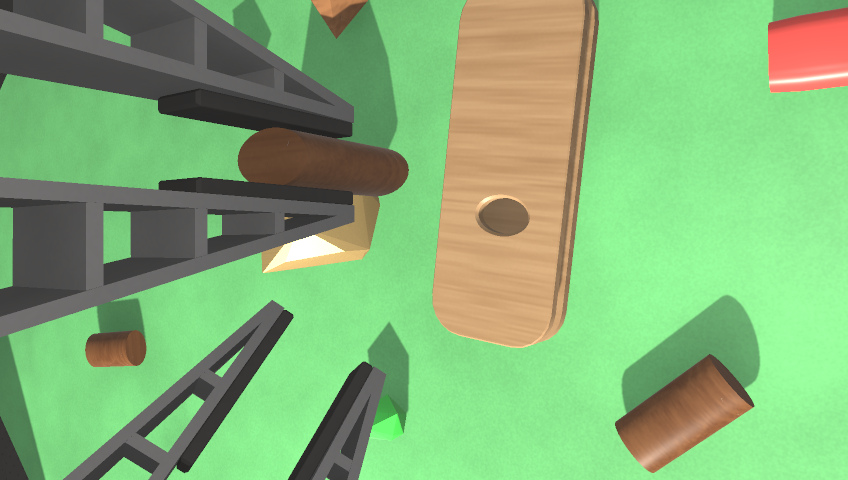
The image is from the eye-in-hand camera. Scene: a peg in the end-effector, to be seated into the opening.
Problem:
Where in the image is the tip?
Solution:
x=376, y=172
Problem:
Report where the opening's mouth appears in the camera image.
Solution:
x=501, y=215
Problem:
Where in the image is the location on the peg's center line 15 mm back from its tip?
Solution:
x=328, y=165
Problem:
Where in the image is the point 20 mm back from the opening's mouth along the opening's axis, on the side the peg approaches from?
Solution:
x=465, y=213
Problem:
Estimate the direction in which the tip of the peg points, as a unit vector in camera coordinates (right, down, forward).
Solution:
[0.50, 0.00, 0.86]
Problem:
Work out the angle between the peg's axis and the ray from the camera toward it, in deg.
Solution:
34.9
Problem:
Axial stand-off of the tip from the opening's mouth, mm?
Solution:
57.6 mm
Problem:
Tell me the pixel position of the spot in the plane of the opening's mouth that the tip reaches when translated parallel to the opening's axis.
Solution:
x=504, y=190
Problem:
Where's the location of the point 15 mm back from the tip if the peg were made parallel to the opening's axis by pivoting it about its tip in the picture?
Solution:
x=326, y=165
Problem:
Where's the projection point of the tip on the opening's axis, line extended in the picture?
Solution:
x=373, y=207
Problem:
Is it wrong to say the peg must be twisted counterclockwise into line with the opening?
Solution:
Yes
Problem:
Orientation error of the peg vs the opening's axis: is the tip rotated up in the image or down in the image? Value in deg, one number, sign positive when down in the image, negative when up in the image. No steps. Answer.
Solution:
-0.1
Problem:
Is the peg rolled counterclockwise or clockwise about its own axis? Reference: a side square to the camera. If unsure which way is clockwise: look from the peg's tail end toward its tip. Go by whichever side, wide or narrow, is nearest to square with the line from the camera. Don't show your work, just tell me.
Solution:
counterclockwise
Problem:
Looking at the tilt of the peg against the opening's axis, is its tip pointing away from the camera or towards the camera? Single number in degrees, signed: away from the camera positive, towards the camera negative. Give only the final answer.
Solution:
2.2
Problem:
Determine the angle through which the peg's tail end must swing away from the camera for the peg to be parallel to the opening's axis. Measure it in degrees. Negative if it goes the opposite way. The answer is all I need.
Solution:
2.2
